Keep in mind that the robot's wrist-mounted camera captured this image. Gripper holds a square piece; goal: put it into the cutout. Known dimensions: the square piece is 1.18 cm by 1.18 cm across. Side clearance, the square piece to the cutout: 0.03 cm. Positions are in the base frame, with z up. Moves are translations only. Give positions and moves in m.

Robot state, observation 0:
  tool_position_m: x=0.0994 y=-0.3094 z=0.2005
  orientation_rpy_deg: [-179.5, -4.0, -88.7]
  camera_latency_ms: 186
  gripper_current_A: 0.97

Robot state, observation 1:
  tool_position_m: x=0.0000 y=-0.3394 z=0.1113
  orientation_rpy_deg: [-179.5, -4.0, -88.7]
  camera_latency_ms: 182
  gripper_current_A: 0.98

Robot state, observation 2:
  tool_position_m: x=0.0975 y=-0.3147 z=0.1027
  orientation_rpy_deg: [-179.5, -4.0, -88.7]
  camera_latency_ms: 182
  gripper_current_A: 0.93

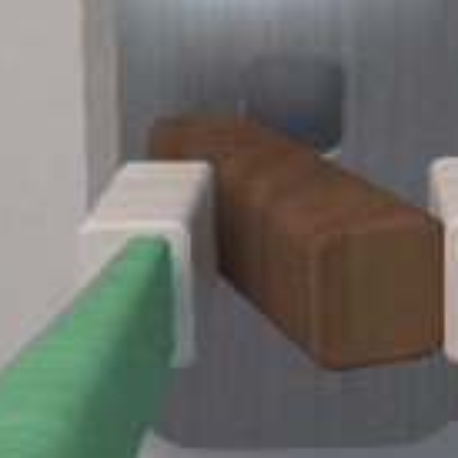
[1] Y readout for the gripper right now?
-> -0.3147
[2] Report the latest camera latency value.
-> 182 ms
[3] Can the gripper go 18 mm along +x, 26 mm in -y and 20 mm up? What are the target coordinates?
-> x=0.1155 y=-0.3407 z=0.1227
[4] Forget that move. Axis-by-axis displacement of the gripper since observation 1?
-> x=0.0975 y=0.0247 z=-0.0086
